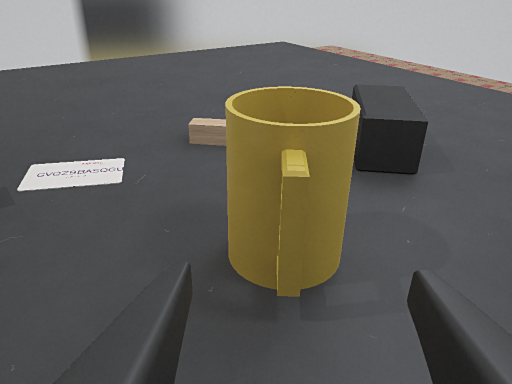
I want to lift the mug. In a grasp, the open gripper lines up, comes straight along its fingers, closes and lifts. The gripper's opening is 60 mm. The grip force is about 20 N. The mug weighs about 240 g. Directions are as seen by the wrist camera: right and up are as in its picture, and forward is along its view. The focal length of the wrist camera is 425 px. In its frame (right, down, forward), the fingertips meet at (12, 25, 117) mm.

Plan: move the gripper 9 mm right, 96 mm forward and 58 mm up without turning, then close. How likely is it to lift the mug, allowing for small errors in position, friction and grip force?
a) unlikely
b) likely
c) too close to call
a

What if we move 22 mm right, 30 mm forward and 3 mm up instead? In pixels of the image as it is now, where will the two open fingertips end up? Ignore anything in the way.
(267, 252) and (441, 258)

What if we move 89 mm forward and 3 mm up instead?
(219, 235) and (343, 239)
